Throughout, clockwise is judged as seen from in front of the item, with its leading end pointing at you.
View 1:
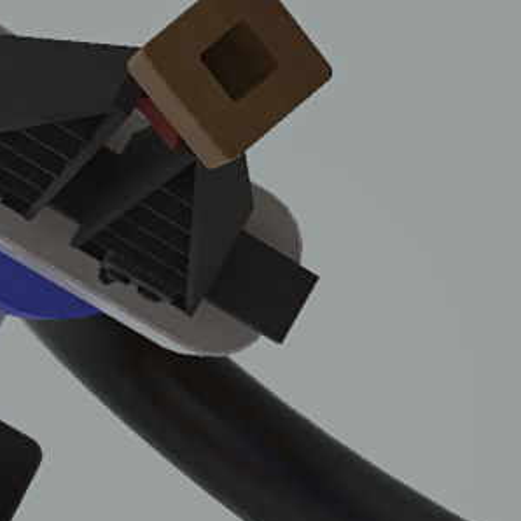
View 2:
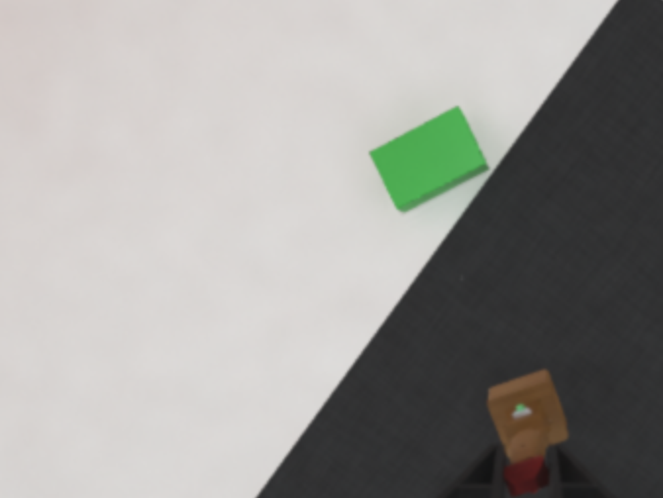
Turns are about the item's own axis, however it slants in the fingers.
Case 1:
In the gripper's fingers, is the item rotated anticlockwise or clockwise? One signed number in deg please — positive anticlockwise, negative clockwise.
-20
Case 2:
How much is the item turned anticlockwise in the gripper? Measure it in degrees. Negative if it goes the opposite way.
-20
